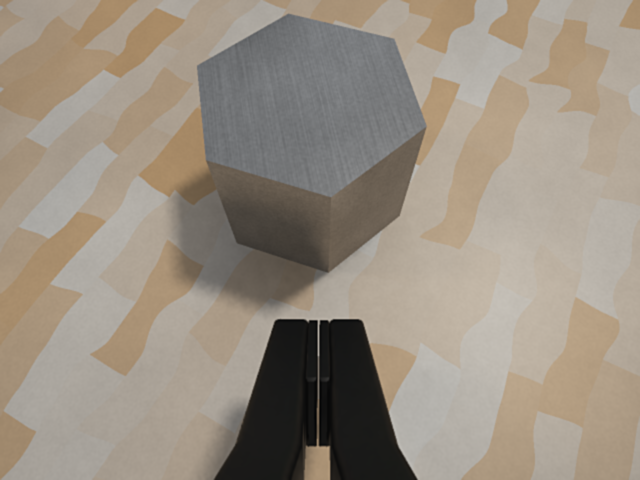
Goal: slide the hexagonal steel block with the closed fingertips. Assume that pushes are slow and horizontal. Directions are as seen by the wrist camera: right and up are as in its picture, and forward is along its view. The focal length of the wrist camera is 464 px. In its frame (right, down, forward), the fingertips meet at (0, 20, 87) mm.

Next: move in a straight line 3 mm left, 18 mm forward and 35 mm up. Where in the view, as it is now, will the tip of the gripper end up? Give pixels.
(307, 174)

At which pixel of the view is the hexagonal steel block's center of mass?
(309, 149)

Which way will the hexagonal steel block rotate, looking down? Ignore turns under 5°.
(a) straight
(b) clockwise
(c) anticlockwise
a

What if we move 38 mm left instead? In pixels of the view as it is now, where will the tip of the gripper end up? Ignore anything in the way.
(113, 349)

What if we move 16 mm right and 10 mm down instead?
(402, 400)

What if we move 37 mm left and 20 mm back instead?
(61, 381)

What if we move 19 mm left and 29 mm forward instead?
(244, 322)
